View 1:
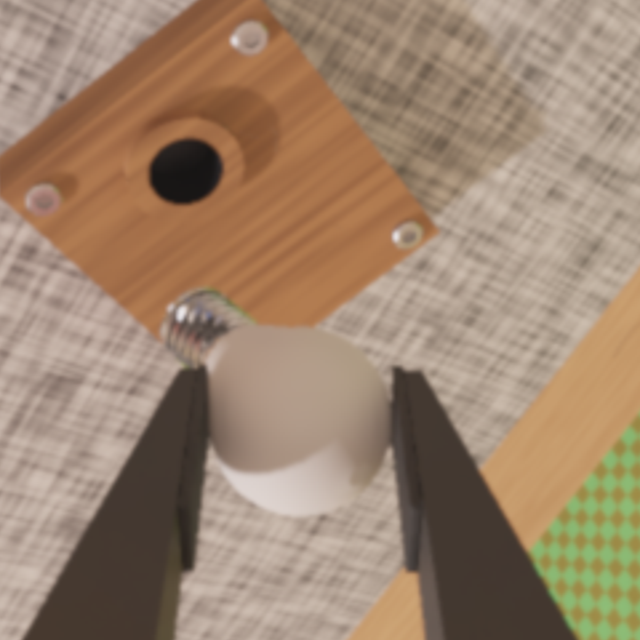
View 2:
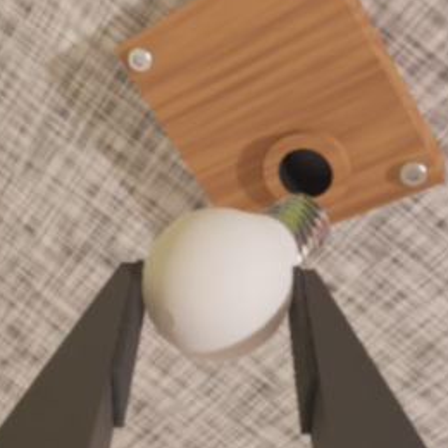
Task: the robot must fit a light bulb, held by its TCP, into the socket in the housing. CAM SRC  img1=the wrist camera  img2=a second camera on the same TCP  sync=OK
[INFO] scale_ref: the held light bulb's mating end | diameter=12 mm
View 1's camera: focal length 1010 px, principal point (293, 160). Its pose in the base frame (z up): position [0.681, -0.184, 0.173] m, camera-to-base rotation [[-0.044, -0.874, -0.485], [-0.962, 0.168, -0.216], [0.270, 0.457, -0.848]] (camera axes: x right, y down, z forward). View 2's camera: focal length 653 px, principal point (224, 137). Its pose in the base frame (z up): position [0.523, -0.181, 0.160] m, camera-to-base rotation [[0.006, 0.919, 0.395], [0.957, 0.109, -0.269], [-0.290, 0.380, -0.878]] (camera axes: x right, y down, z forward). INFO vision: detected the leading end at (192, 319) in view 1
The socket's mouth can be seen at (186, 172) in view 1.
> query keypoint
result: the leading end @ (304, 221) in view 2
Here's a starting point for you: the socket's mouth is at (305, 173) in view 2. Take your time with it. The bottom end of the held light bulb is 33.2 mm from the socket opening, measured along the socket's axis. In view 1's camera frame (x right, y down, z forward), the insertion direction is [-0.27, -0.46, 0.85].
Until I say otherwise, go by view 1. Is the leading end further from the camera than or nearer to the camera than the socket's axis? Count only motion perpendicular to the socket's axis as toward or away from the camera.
Further
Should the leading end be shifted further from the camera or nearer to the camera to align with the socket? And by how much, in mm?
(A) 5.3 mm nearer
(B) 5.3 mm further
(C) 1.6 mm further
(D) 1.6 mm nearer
A
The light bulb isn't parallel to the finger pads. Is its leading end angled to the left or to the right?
Left
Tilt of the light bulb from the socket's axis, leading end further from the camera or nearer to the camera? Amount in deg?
6° nearer
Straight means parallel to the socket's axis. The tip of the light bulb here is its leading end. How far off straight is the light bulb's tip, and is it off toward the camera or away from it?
6°, toward the camera
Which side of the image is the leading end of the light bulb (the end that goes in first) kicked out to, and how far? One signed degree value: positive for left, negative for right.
21°
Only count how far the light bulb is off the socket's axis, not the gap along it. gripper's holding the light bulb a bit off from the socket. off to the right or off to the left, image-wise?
to the left
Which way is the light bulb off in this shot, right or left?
It's off to the left.
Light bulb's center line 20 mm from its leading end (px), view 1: (271, 392)
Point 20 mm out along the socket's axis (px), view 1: (208, 230)
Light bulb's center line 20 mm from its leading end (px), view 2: (241, 265)
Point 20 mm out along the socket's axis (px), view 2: (288, 213)
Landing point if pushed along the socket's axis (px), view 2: (330, 152)
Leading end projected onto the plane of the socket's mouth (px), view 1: (157, 209)
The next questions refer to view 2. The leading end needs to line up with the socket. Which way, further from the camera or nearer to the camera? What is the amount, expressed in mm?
7.8 mm further
